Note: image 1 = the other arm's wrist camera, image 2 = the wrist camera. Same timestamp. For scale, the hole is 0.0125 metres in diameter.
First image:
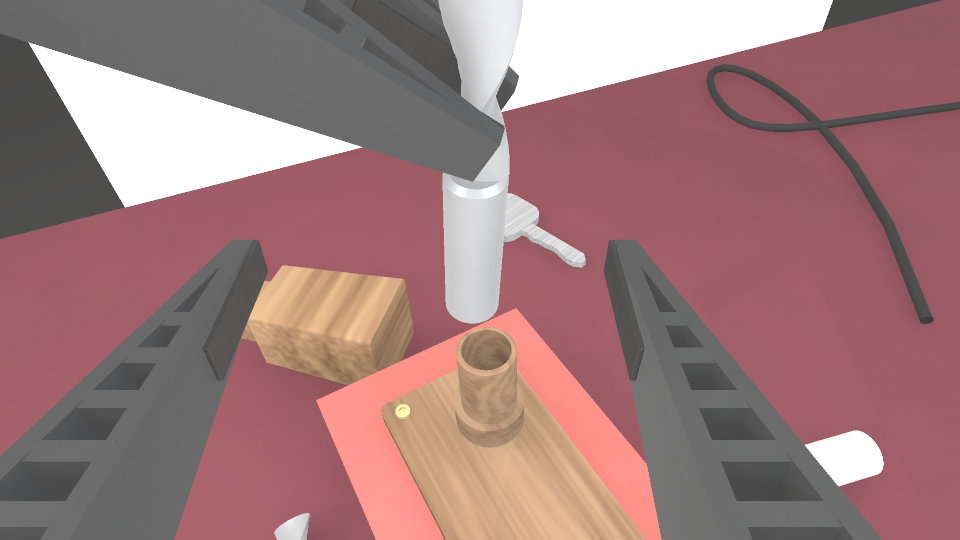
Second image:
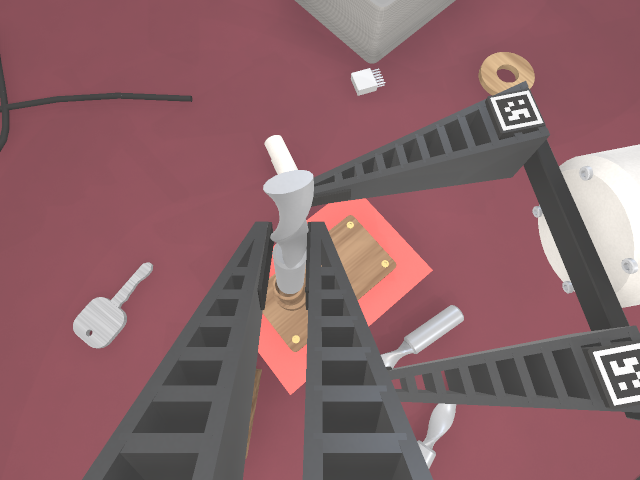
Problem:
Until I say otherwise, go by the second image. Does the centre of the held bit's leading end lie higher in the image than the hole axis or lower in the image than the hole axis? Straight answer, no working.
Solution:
Lower

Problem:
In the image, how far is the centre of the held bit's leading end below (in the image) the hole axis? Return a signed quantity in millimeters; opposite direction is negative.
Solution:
+2.1

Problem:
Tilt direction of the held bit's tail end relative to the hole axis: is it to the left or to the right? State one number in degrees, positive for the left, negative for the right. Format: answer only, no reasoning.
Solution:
-4

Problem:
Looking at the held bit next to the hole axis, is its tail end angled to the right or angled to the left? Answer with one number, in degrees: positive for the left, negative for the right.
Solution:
-4

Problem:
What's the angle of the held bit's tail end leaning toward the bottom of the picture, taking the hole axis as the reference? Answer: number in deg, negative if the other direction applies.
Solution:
-5

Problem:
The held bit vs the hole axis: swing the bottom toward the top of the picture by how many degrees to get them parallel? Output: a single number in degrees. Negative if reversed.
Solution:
+5
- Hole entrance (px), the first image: (486, 349)
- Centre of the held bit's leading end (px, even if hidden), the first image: (472, 305)
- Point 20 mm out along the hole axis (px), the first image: (483, 293)
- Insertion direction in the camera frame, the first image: [0.04, 0.71, 0.70]
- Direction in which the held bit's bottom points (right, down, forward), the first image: [-0.03, 0.66, 0.75]
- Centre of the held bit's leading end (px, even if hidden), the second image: (290, 281)
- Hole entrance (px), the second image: (288, 284)
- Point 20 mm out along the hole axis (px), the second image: (284, 276)
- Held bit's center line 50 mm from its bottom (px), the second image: (289, 238)
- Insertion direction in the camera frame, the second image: [0.00, 0.29, 0.96]
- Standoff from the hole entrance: 18.7 mm
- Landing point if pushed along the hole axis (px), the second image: (293, 288)
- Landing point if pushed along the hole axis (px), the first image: (475, 356)
